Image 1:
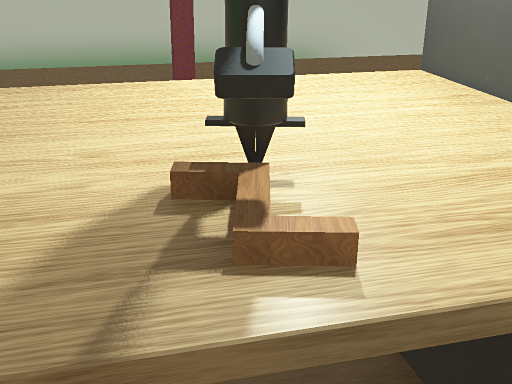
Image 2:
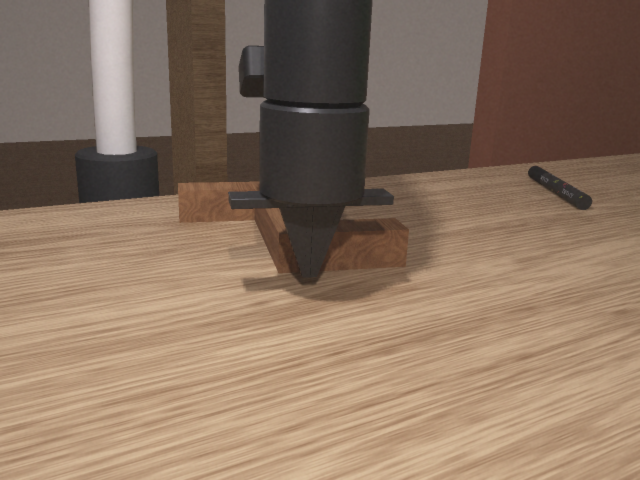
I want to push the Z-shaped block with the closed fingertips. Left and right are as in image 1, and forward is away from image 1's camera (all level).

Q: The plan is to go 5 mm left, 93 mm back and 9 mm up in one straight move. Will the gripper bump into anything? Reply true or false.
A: true
